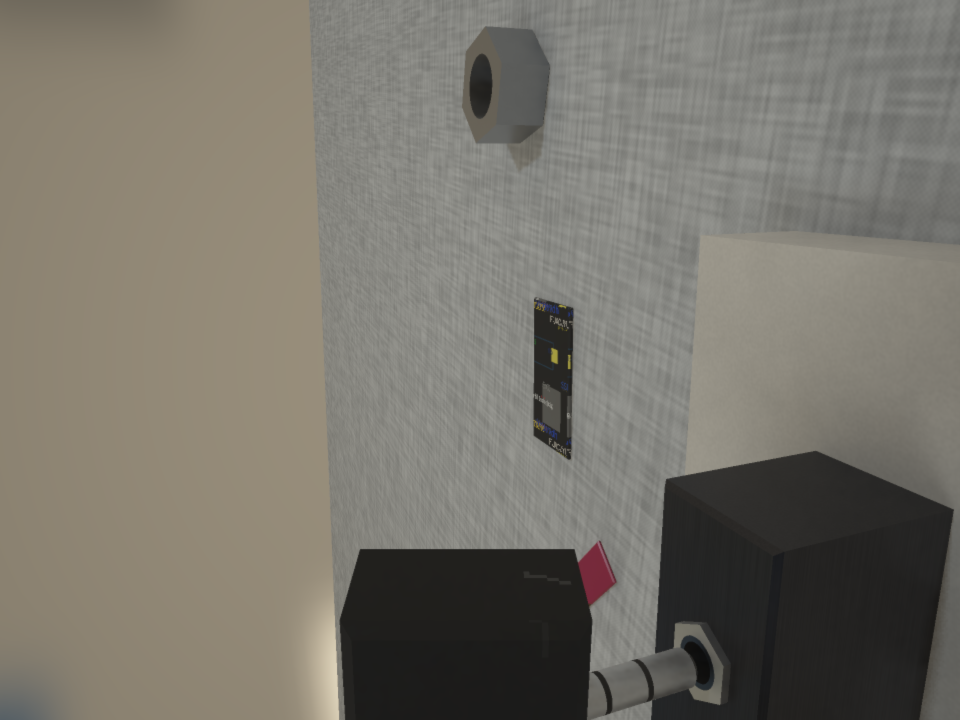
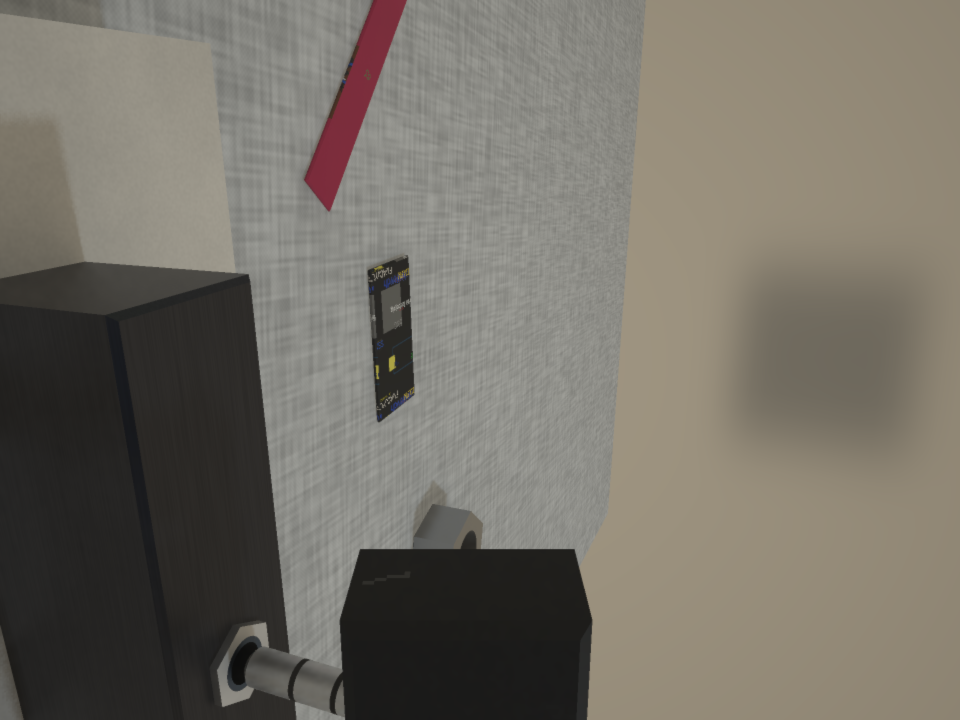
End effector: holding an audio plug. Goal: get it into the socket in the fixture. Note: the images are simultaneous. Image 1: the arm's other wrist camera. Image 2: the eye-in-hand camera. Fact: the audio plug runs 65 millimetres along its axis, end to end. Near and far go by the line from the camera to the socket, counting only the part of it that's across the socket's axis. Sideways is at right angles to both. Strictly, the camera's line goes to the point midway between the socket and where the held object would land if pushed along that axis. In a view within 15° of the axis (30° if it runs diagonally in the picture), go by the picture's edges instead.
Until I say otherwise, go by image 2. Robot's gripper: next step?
It's lined up and straight, so push it straight in.
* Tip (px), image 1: [688, 666]
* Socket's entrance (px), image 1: [696, 662]
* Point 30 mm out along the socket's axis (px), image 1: [533, 712]
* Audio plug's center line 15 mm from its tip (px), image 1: [610, 689]
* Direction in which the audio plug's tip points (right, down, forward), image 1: [0.93, -0.10, 0.36]
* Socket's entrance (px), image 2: [245, 663]
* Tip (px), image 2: [253, 665]
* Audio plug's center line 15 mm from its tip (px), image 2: [332, 689]
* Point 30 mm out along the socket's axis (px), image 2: [409, 712]
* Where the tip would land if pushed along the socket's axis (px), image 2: [244, 662]
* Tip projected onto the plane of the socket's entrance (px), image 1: [697, 663]
